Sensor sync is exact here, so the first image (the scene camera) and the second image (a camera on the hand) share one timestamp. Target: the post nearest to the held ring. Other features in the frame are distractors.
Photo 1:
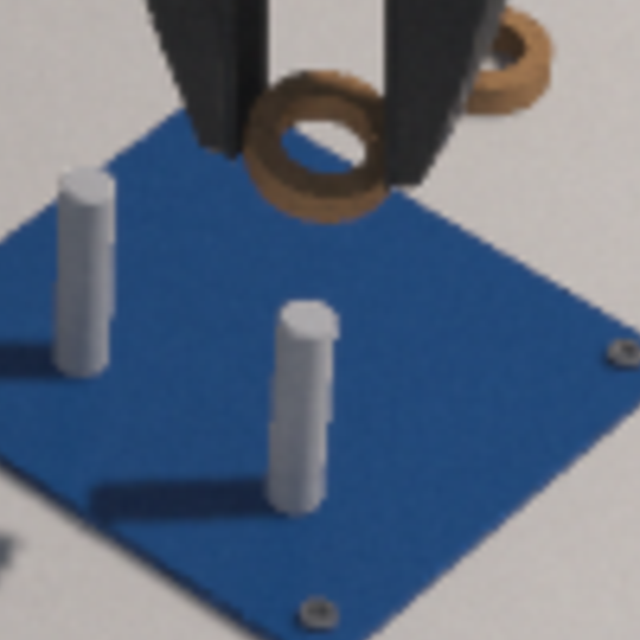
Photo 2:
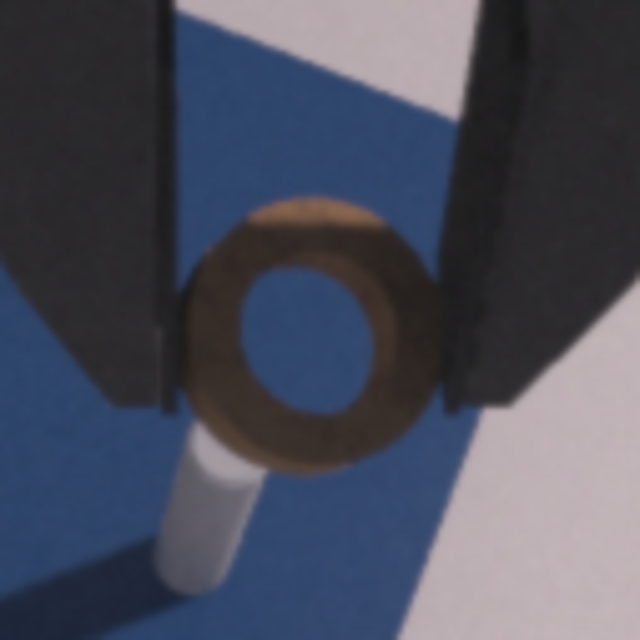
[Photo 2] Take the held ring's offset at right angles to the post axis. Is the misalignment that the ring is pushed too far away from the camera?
No

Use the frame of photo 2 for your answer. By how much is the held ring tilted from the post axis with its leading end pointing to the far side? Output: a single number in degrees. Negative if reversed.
9

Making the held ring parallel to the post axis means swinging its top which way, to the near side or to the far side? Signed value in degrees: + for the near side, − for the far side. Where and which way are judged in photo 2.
-9

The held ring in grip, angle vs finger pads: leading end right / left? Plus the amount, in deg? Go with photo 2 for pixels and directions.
left, 14 degrees

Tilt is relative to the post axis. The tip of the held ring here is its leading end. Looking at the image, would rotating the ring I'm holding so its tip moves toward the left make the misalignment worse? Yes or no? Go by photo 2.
Yes

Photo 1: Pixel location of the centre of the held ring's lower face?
[320, 159]

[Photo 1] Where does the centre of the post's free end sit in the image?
[306, 316]

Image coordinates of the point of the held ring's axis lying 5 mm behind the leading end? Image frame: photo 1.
[325, 134]

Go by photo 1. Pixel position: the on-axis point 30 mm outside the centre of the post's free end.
[320, 124]

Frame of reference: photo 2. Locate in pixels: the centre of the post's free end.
[230, 445]

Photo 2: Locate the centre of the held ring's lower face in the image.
[297, 346]

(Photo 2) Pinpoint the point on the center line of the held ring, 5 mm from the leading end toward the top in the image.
[318, 332]

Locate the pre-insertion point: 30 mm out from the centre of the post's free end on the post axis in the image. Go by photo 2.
[284, 288]

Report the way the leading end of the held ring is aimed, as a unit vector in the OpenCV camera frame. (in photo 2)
[-0.24, 0.06, 0.97]

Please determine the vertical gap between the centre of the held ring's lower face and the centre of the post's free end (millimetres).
27.6 mm

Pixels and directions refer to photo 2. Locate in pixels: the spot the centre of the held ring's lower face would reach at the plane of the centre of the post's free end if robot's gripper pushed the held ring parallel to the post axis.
[245, 483]

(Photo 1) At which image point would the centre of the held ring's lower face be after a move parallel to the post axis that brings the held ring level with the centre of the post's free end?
[307, 335]
